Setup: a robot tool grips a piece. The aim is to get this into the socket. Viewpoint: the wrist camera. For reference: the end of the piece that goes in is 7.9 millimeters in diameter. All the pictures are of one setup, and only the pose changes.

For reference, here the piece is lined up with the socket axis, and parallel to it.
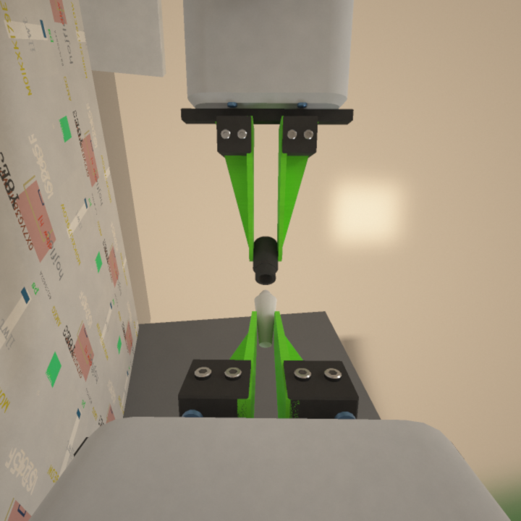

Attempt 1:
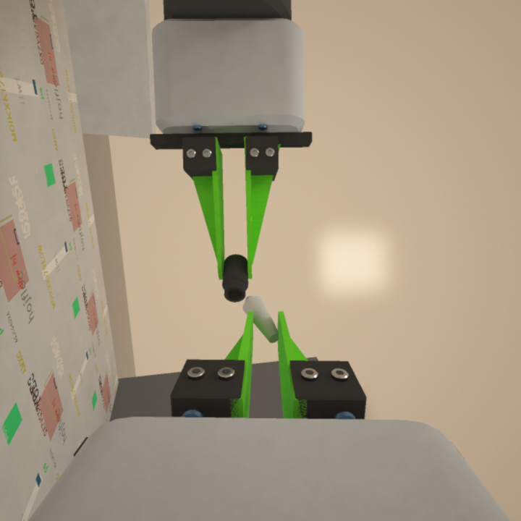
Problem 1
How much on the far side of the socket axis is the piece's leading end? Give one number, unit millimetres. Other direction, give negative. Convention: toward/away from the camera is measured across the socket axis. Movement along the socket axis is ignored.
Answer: 1.8
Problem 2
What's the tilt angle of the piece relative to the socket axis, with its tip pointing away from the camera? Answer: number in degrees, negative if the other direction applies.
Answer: 5
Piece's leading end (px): [249, 298]
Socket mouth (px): [234, 294]
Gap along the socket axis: 0.9 mm

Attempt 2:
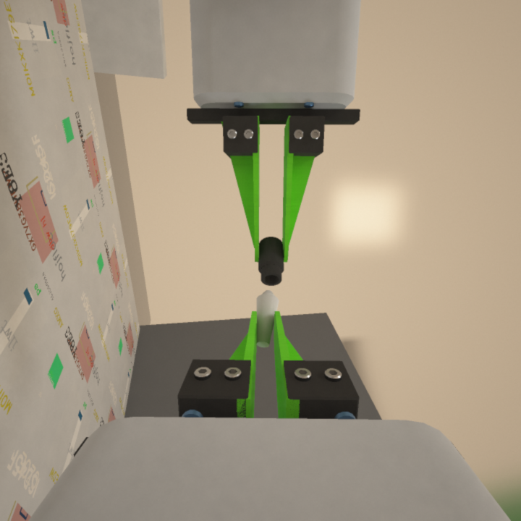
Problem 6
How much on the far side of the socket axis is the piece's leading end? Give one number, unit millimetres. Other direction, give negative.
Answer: 0.6
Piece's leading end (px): [268, 292]
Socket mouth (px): [271, 279]
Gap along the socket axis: 7.9 mm

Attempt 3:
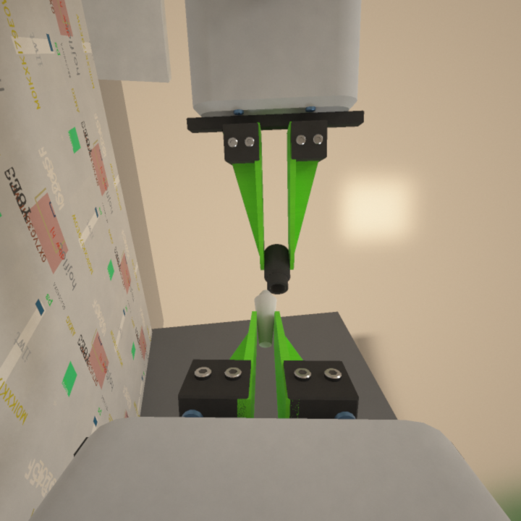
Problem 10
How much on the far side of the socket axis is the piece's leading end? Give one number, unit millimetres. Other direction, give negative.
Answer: -0.3
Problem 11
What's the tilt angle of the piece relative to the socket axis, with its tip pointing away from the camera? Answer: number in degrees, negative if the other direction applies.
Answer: 0
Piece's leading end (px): [265, 292]
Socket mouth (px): [277, 288]
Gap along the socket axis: 2.5 mm

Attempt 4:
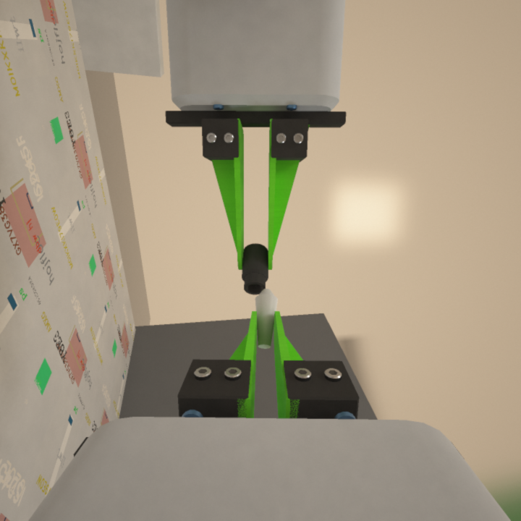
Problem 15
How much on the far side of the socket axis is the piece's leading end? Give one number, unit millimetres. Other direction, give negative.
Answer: -0.1
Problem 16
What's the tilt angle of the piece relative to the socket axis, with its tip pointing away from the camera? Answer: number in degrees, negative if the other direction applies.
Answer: -7
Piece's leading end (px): [266, 290]
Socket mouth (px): [254, 288]
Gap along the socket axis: 1.1 mm

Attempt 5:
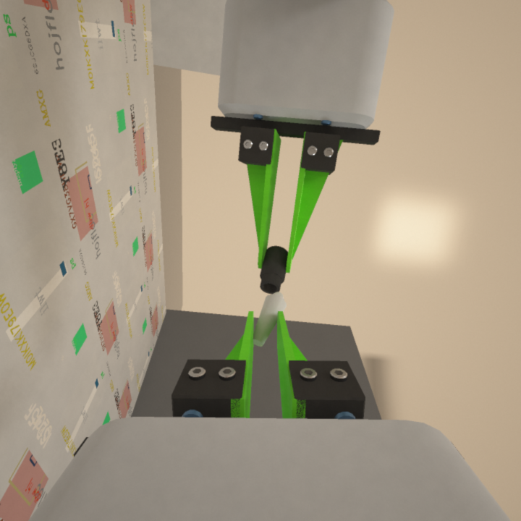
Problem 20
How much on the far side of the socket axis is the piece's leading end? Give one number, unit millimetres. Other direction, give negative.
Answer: -6.0
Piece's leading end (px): [279, 294]
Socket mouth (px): [269, 287]
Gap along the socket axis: 7.1 mm

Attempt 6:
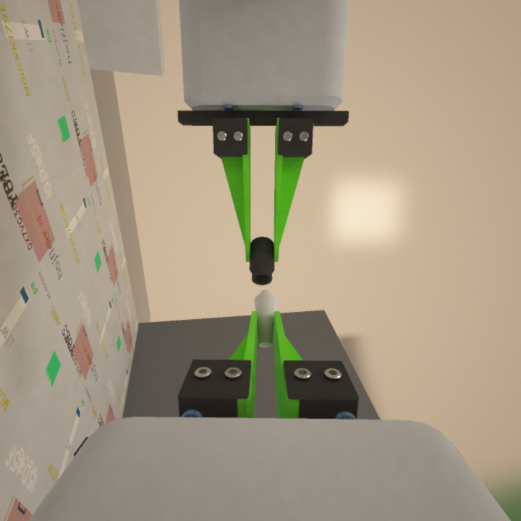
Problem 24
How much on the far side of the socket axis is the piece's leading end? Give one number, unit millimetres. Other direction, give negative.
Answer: -1.7
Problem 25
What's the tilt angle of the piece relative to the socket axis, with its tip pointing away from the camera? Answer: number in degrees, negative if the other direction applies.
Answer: 0
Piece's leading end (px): [265, 291]
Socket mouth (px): [261, 279]
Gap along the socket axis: 9.6 mm

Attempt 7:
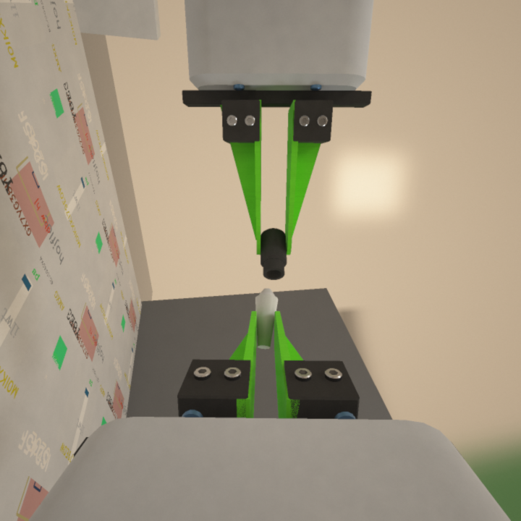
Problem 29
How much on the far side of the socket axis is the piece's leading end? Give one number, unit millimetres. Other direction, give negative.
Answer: 2.4
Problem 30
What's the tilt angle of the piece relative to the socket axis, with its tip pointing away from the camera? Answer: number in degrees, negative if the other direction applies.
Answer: -5
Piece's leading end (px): [267, 289]
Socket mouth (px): [273, 274]
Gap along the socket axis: 8.0 mm
